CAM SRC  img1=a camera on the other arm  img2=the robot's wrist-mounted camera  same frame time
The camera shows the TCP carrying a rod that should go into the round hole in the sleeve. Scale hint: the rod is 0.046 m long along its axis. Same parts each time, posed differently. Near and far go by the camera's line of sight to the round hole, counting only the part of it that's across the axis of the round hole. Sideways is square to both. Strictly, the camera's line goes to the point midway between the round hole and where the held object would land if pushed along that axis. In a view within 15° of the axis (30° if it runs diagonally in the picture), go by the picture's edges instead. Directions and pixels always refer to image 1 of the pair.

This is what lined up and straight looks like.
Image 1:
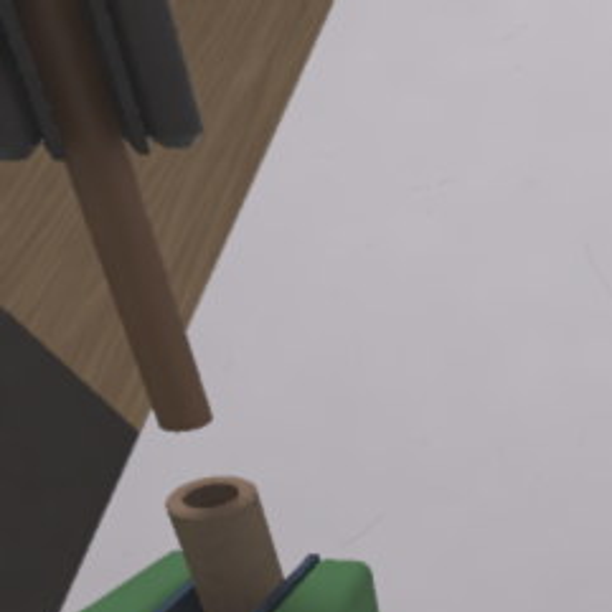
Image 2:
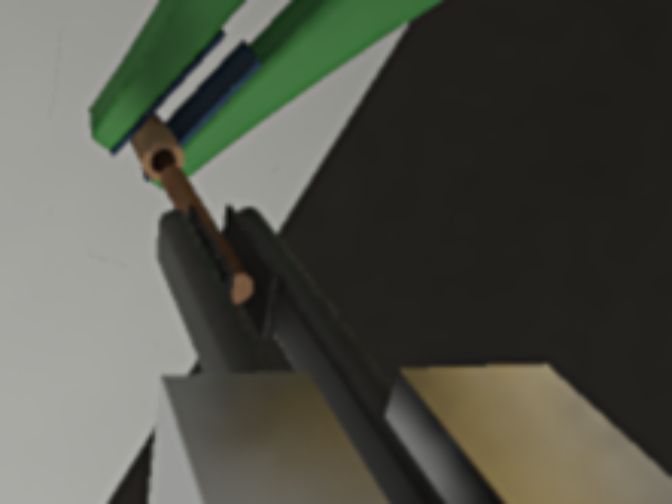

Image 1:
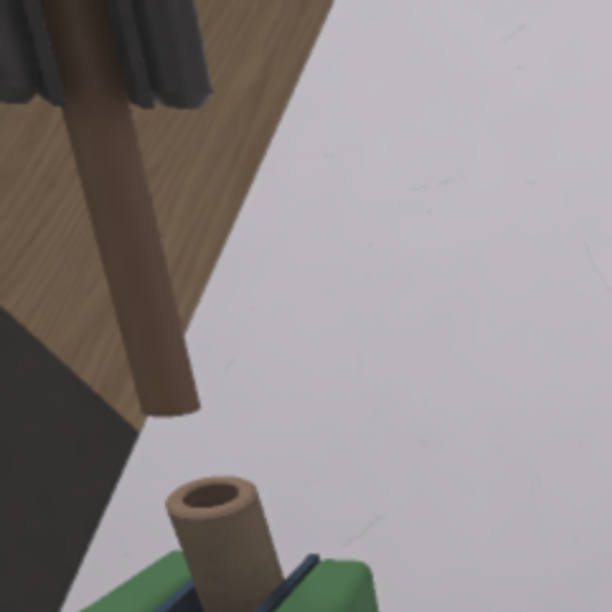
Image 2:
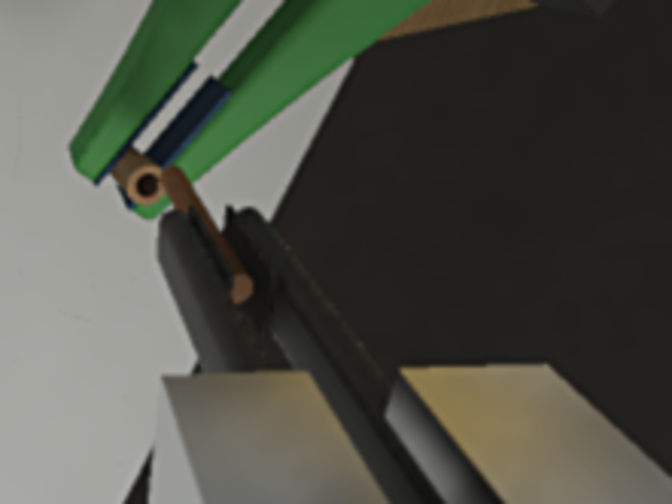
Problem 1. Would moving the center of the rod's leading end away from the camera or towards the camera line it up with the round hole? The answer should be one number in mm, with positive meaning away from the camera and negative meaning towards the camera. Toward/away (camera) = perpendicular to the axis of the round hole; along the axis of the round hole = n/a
5
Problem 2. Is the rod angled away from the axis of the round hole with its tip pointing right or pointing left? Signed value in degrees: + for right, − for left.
-4
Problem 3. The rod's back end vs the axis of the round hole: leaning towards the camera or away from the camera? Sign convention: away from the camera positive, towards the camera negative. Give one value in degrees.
7
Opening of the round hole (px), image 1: [210, 494]
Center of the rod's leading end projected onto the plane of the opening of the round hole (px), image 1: [209, 518]

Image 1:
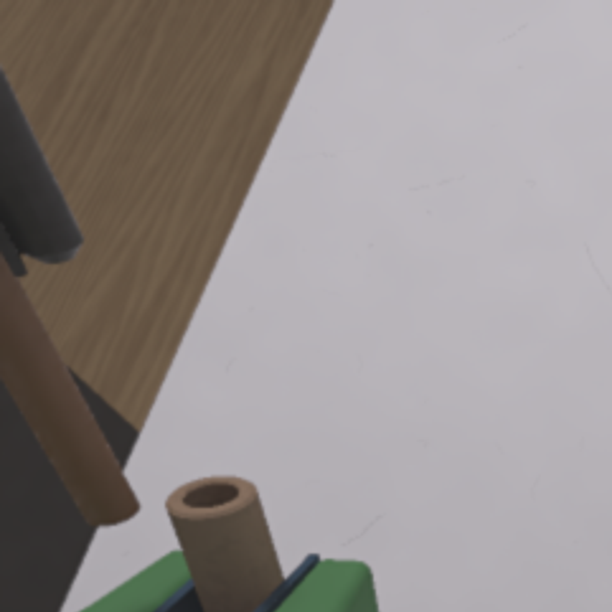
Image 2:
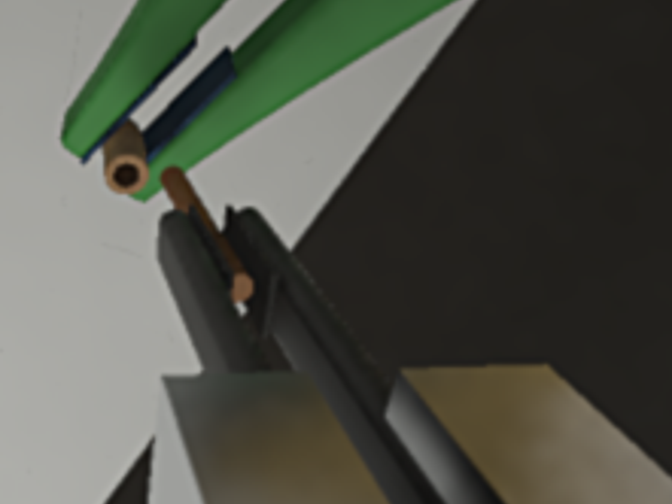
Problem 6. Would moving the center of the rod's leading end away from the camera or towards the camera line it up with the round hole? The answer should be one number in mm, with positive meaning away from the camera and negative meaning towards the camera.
0
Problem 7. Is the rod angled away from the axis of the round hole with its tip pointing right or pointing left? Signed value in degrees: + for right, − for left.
6
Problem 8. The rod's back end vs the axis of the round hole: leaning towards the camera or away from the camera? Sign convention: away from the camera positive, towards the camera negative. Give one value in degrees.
-3
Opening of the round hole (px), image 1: [210, 494]
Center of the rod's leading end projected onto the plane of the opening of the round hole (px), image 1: [115, 517]

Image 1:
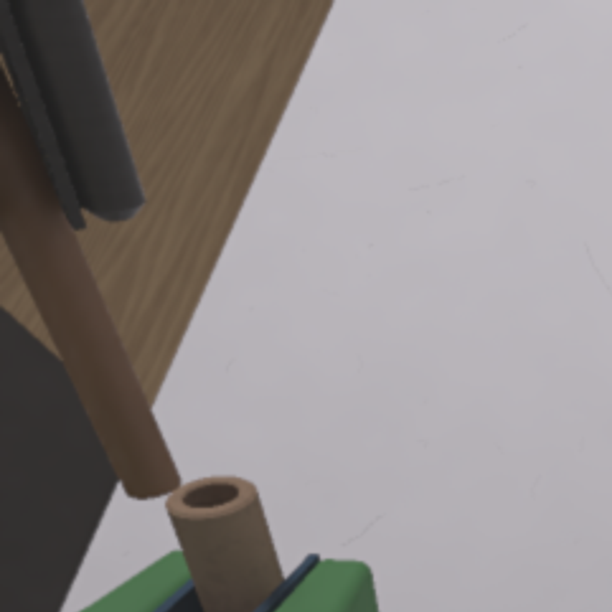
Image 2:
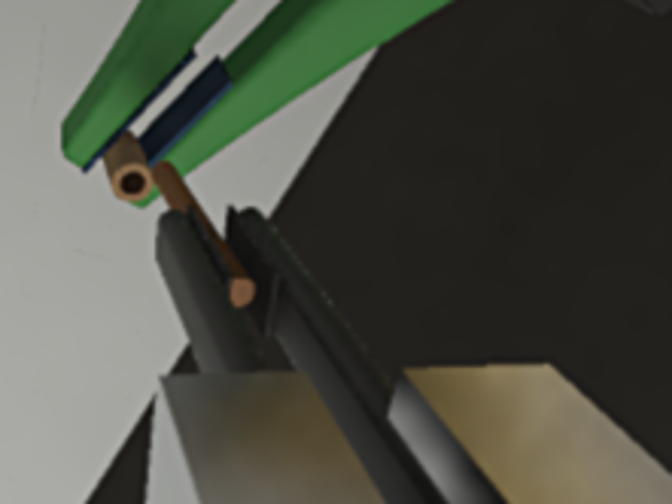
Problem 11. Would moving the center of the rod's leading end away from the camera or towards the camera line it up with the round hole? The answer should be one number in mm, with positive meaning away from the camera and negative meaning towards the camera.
5
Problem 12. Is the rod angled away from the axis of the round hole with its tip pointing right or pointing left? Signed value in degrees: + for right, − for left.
3
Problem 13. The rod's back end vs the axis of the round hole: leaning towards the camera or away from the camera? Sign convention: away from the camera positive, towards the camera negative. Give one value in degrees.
0
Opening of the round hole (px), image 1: [210, 494]
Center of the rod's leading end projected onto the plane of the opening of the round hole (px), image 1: [169, 526]

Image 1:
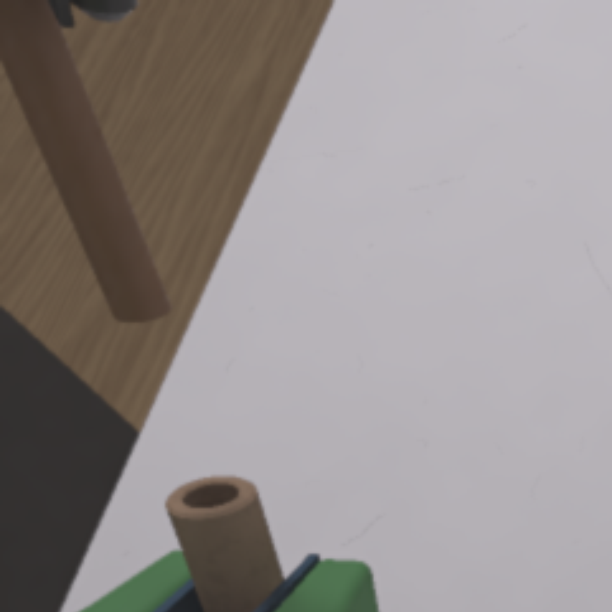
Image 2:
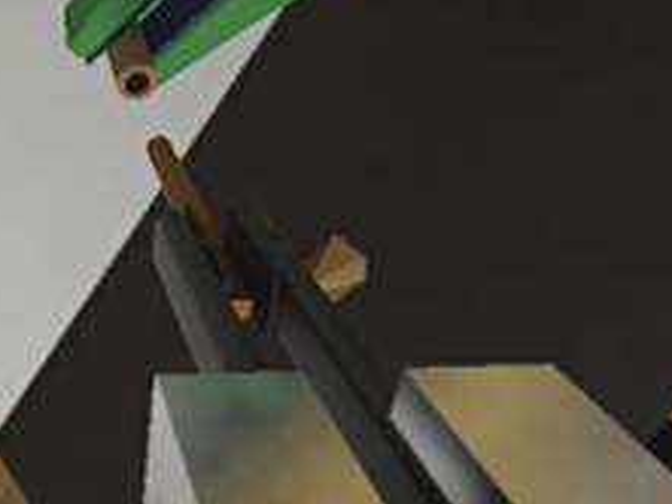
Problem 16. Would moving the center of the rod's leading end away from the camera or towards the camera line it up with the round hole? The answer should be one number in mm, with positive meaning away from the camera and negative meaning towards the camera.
-1
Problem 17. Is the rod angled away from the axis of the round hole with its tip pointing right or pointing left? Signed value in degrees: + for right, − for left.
3
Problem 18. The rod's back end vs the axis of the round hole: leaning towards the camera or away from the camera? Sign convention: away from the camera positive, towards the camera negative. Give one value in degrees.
-3
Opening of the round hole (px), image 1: [210, 494]
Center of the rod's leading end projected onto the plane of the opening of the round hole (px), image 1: [204, 490]
